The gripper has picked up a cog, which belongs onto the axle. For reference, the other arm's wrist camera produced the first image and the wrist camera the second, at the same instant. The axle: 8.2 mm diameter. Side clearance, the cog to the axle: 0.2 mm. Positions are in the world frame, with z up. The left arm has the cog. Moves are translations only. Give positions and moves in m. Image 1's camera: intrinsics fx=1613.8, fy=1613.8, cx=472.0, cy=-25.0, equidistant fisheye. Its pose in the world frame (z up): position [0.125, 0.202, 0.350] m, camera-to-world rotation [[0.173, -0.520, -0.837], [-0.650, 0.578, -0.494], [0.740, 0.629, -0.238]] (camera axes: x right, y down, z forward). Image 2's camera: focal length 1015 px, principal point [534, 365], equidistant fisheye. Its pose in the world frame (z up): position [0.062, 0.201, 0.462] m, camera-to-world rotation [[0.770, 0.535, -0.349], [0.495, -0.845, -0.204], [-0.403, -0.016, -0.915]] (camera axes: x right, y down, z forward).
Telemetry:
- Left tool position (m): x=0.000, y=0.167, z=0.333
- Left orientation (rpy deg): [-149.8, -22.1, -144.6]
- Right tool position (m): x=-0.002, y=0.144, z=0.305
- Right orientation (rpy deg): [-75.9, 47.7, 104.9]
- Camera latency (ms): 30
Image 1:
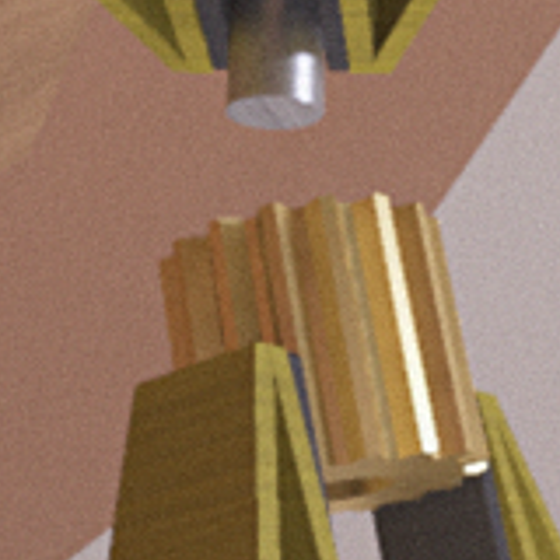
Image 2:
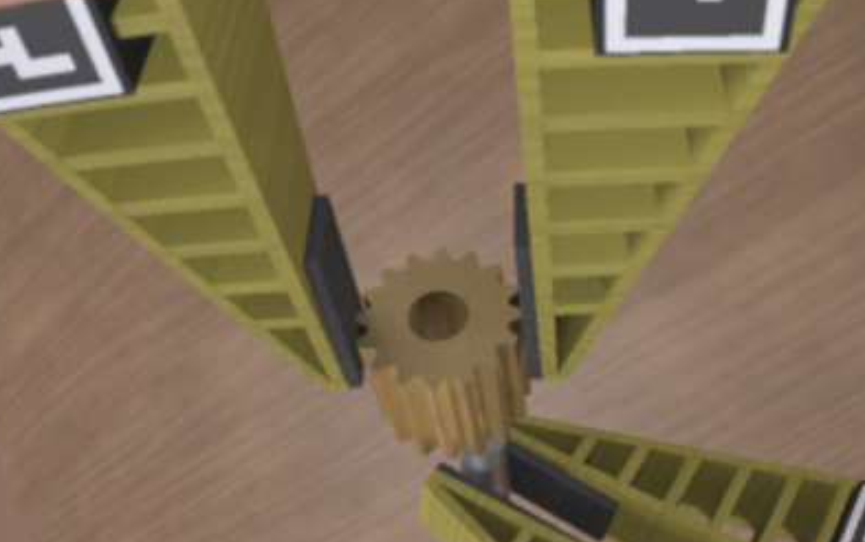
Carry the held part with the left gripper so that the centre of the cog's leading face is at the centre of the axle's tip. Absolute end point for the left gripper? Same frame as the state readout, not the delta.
x=0.004, y=0.161, z=0.324
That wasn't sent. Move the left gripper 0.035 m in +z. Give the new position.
x=0.000, y=0.167, z=0.368
